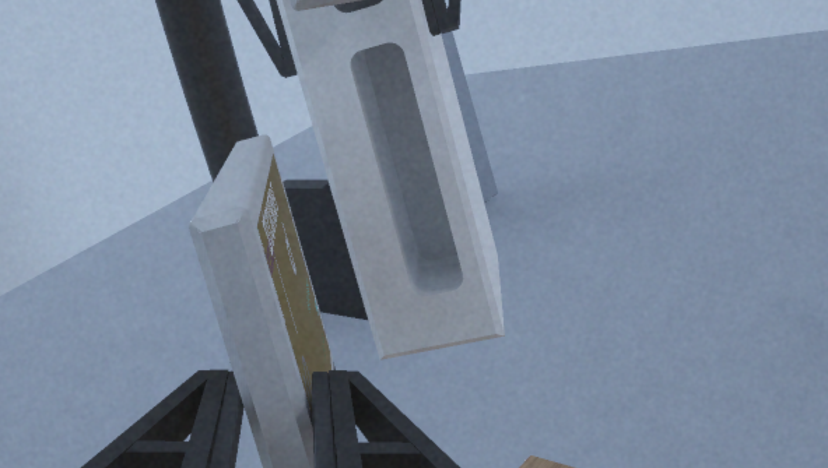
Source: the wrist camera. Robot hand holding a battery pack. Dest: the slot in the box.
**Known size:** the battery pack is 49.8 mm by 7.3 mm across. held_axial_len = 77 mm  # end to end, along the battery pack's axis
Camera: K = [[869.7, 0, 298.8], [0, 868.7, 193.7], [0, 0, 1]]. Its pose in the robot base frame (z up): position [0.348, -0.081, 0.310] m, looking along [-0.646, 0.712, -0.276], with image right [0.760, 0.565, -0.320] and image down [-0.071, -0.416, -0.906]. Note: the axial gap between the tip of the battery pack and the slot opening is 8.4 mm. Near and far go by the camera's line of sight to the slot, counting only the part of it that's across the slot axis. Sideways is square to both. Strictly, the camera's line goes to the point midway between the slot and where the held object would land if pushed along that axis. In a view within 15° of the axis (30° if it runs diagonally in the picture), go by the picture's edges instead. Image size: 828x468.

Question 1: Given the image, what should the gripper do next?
Tilt the battery pack's tail end 8 degrees left and 8 degrees away from the camera, pivoting on its tip. Move the battery pack 14.3 mm right and 25.2 mm towards the camera. Then slide it straight in.
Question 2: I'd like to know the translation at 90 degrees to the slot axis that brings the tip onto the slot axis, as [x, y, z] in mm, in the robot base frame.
[24.4, 13.5, 7.8]
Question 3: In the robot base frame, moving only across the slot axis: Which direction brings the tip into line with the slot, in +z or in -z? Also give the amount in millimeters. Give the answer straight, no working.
+z, 7.8 mm
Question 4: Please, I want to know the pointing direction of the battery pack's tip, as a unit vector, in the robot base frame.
[-0.62, 0.78, -0.11]
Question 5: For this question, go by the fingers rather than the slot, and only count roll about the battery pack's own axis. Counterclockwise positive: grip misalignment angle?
+16°
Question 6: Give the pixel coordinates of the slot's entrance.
[407, 173]
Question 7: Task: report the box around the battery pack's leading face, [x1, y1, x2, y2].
[241, 139, 326, 359]
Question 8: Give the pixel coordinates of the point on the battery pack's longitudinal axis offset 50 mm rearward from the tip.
[279, 334]
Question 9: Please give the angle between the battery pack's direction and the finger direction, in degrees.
0 degrees
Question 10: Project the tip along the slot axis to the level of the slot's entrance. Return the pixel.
[292, 240]
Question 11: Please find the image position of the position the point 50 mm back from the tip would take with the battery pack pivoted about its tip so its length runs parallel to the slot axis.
[216, 350]
